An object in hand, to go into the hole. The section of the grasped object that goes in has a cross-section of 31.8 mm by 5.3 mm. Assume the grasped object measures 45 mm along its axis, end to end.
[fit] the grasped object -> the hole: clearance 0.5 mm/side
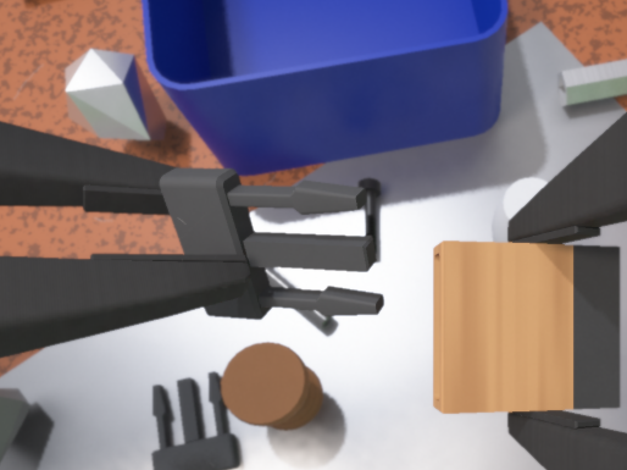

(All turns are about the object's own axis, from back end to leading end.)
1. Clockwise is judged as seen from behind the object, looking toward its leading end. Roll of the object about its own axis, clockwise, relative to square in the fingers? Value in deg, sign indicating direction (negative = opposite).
-30
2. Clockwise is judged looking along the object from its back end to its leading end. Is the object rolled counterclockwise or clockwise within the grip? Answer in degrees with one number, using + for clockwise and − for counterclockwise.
-30
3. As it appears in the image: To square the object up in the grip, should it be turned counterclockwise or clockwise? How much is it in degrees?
30 degrees counterclockwise
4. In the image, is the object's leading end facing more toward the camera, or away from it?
toward
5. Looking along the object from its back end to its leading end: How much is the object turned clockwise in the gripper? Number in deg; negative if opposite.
-30
